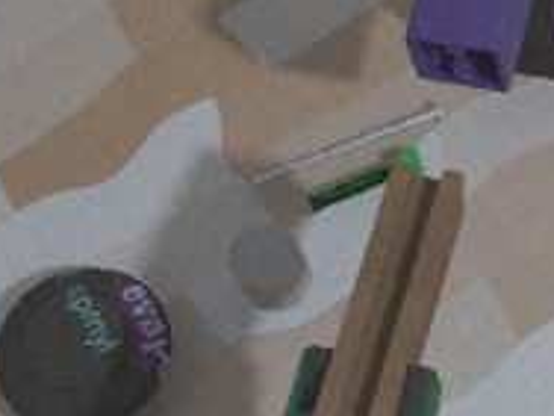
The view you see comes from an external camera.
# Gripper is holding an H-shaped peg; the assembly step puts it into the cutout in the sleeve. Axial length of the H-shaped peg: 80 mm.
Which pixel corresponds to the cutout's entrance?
[457, 65]
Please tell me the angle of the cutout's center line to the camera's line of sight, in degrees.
66
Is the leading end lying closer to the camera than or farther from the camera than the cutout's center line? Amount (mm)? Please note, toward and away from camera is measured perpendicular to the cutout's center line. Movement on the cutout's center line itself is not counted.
5.2 mm farther
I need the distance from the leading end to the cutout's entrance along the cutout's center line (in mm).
33.4
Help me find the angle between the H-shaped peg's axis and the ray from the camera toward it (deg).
58
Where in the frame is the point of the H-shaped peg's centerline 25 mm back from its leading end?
[406, 263]
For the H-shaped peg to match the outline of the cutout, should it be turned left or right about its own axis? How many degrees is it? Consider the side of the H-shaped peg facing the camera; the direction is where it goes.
5° left
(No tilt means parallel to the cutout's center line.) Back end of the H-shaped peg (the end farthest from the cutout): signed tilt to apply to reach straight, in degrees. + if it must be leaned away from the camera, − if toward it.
11°
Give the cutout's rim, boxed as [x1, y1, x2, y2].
[414, 42, 500, 87]
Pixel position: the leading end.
[430, 185]
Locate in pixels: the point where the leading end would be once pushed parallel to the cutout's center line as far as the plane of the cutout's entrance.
[458, 73]
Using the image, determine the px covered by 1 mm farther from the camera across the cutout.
1.5
